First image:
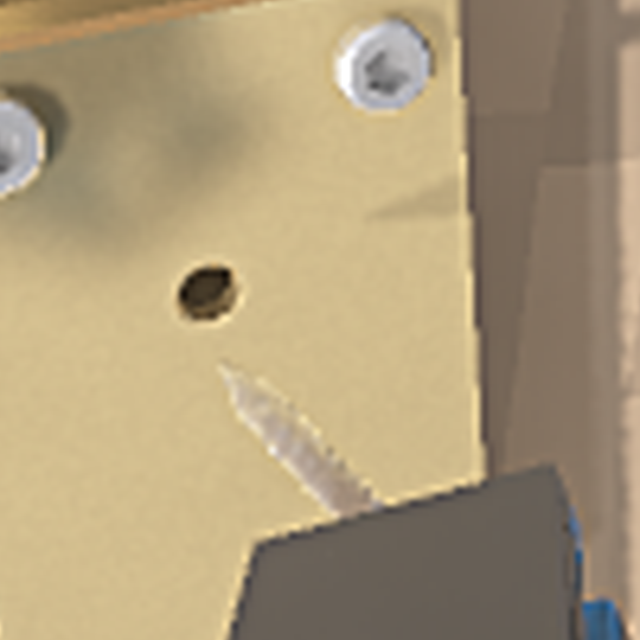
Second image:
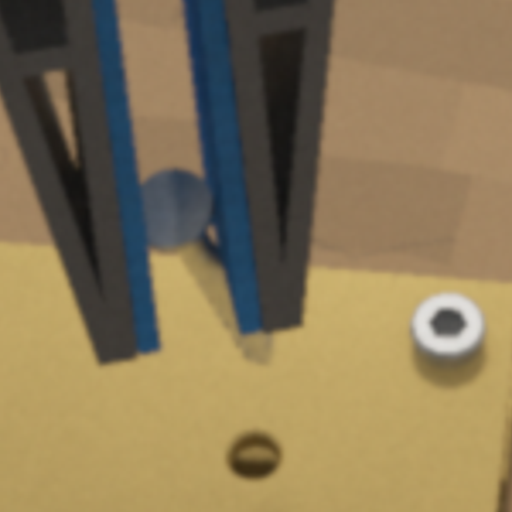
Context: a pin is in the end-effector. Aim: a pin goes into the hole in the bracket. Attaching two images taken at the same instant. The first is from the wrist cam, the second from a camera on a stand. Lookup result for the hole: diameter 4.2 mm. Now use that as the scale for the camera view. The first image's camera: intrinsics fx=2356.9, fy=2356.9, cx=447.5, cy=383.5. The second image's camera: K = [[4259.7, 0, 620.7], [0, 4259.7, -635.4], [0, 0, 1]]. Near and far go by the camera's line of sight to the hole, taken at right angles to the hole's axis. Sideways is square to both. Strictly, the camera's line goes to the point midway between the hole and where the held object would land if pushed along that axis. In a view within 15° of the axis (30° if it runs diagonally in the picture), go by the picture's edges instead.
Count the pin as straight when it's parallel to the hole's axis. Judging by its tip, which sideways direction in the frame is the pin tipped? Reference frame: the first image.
Left
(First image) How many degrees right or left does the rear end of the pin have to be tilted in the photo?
10° left.
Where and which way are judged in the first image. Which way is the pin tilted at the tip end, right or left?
Left
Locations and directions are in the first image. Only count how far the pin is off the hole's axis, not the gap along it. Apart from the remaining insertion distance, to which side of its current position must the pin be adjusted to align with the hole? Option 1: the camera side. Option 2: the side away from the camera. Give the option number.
2
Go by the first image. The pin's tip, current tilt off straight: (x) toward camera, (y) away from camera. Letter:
x
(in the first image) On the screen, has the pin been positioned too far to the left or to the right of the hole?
It has been positioned too far to the left.
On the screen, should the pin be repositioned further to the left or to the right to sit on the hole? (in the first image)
It should be repositioned further to the right.
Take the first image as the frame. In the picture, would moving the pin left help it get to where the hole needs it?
No
